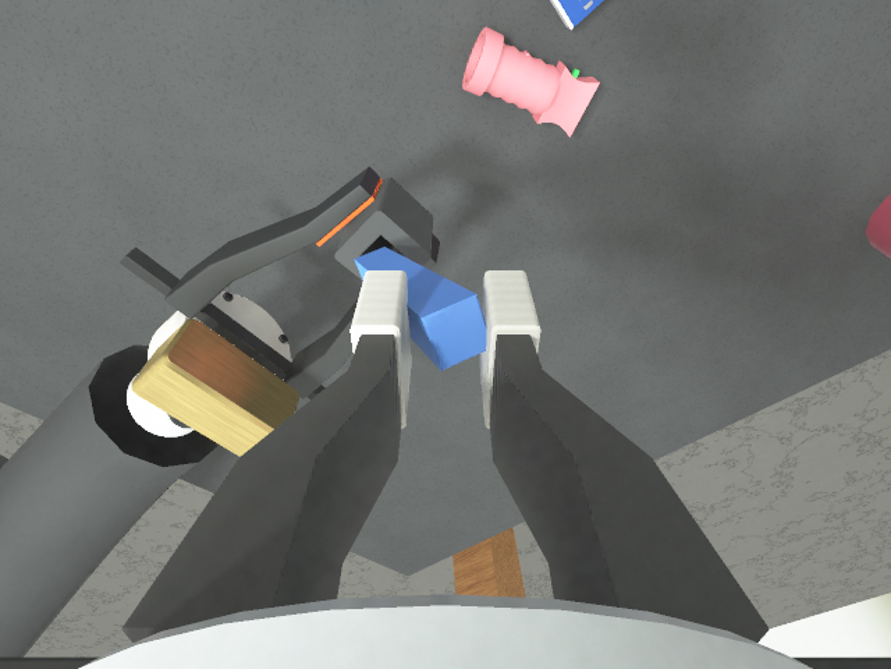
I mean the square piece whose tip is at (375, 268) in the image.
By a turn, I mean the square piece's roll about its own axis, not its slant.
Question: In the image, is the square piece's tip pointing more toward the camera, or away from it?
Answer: Away
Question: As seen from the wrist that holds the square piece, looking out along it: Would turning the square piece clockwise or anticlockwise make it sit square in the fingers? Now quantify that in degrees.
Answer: 19 deg clockwise
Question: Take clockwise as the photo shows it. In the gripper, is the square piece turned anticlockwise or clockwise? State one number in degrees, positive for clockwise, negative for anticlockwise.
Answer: -19
